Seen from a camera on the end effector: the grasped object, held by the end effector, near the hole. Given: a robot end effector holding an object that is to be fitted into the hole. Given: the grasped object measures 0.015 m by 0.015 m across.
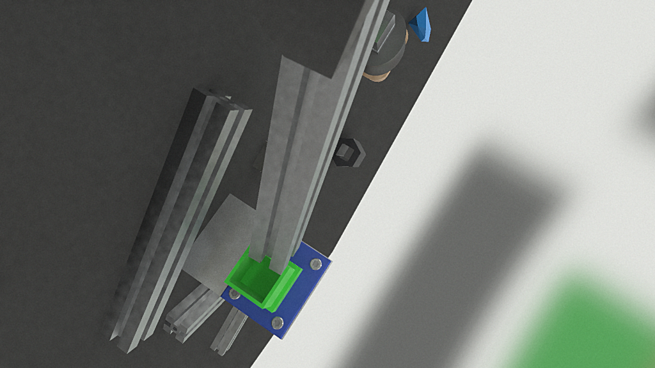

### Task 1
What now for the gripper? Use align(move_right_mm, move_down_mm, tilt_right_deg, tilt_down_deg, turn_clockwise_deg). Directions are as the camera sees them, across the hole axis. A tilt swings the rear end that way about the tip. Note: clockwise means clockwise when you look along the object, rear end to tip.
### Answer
align(-7.8, 9.0, -15, 24, 4)
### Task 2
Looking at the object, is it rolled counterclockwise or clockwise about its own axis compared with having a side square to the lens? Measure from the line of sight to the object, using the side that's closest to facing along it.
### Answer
clockwise
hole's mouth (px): (256, 274)
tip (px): (274, 251)
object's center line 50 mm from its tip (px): (295, 173)
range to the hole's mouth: 16.9 cm
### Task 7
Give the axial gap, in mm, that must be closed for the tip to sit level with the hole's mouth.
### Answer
Hard to tell when looking along the axis: probably 0 to 14 mm. A look from the side would help.
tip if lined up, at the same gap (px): (254, 274)
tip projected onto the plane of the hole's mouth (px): (276, 252)
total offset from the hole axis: 12 mm
